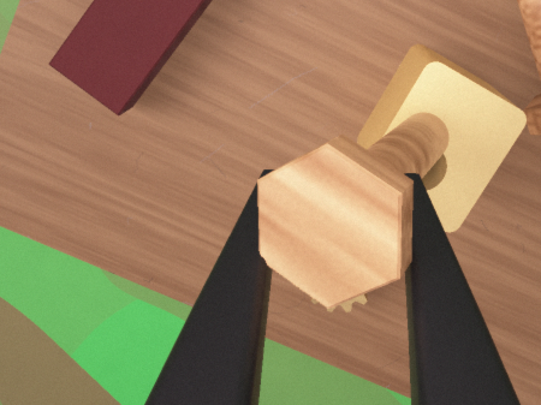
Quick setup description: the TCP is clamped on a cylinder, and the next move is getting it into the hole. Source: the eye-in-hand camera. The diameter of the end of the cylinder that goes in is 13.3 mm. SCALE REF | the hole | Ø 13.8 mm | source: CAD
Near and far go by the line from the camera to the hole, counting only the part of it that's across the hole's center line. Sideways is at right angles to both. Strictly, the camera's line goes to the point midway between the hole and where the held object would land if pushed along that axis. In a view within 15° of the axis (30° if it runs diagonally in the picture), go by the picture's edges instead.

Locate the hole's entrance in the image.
(421, 166)

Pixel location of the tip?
(424, 137)

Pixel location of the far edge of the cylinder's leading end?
(432, 160)

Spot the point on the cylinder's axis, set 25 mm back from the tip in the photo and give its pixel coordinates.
(401, 158)

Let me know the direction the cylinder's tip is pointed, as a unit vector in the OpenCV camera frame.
[0.30, -0.21, 0.93]

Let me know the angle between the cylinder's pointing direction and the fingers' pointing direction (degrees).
35.9

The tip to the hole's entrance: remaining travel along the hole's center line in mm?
3.3 mm

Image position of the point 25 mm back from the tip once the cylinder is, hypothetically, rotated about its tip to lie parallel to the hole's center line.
(435, 161)

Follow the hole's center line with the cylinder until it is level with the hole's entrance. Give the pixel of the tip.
(422, 134)

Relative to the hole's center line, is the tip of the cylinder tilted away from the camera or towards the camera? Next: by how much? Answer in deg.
7.9° away

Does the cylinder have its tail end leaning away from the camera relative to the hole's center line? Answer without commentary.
No

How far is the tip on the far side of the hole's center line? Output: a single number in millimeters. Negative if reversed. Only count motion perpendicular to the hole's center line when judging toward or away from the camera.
-8.3

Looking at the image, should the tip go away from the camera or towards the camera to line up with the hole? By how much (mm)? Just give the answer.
8.3 mm away

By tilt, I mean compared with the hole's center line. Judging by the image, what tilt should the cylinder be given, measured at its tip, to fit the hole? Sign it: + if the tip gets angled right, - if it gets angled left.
-16.4°
